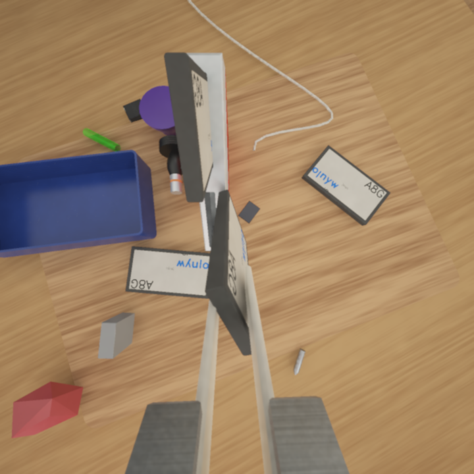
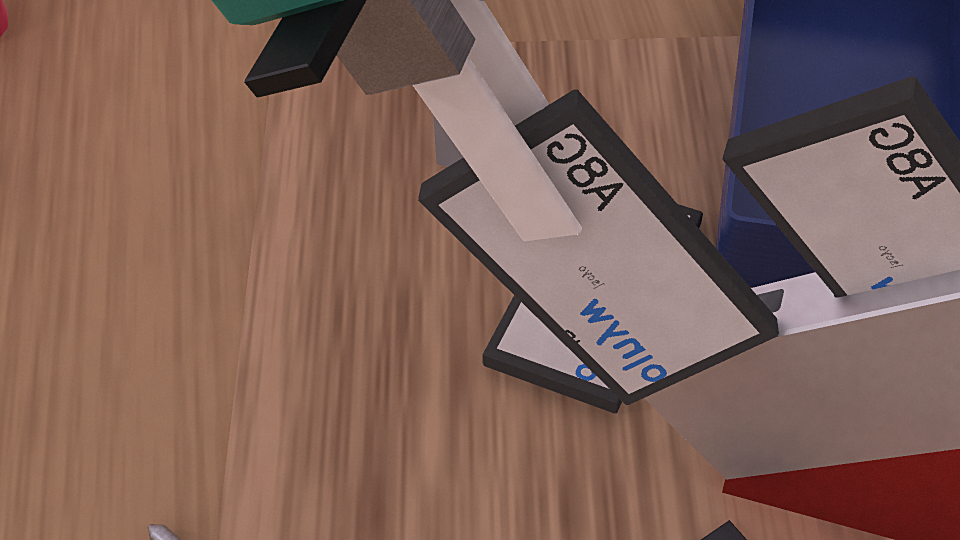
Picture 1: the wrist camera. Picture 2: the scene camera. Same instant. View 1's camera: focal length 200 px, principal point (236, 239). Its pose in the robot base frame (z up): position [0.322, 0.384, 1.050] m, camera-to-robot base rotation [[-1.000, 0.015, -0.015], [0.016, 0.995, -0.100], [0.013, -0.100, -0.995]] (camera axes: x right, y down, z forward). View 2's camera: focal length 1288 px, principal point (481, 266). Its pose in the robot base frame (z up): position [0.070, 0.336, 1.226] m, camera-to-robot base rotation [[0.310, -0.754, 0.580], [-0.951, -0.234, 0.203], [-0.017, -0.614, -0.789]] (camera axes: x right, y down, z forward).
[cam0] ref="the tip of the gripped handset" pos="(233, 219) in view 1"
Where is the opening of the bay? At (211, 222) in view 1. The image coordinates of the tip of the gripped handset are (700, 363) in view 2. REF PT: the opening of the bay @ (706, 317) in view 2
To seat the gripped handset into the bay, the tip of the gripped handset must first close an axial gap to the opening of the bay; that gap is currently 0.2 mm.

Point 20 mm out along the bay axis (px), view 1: (210, 233)
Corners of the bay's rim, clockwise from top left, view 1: (203, 191), (214, 191), (218, 247), (209, 247)
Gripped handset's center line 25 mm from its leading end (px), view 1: (233, 233)
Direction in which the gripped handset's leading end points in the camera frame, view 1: [-0.02, -0.57, 0.82]
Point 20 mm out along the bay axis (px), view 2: (674, 282)
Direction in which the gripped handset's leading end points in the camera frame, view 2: [0.63, 0.62, 0.47]
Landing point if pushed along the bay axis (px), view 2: (700, 363)
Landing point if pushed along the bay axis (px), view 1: (233, 219)
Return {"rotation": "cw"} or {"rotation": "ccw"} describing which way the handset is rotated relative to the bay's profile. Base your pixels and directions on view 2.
{"rotation": "ccw"}
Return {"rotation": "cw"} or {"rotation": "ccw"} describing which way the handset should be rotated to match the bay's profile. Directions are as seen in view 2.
{"rotation": "cw"}
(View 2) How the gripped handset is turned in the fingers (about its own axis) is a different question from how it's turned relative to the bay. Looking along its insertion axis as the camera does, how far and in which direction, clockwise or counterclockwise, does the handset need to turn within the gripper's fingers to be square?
It needs to turn 16.9° clockwise in the fingers.
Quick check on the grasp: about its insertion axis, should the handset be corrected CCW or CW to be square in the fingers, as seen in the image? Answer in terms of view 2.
CW
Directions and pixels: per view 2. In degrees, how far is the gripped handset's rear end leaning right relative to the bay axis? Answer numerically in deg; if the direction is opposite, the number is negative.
0.0
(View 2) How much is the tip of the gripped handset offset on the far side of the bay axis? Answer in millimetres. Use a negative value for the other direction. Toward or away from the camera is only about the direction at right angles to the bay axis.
-17.2
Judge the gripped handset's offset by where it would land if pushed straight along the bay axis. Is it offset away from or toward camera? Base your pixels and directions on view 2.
Toward
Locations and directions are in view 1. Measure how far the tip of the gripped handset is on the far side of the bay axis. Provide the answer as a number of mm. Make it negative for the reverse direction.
-5.1
